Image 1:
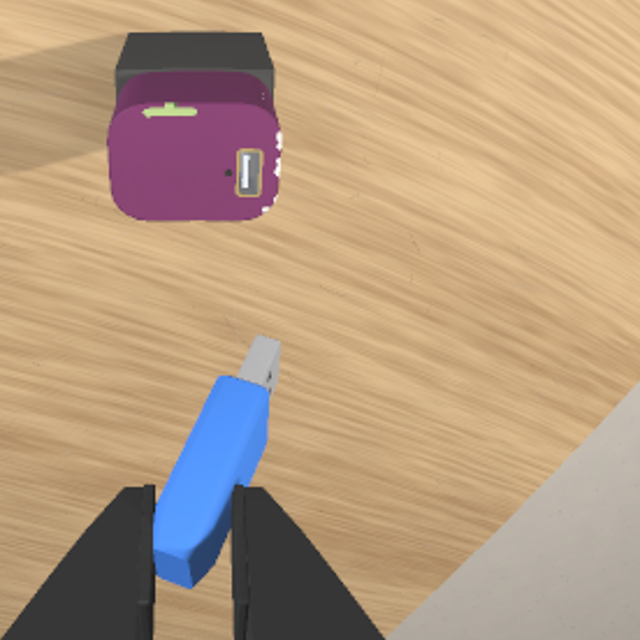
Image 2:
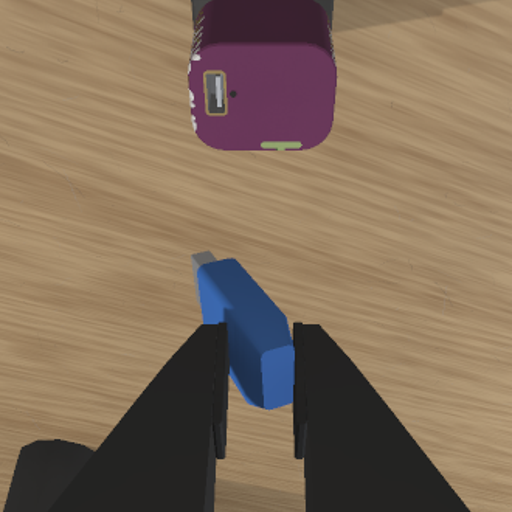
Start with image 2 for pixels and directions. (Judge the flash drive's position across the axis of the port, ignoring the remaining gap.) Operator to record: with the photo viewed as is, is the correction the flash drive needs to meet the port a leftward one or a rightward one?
Leftward
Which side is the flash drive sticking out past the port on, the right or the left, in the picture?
right
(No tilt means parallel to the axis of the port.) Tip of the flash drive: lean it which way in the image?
Right
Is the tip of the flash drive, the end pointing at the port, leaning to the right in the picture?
No
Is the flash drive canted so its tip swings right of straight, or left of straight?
Left
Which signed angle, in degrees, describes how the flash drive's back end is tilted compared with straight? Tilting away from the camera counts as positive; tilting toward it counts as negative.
-20°
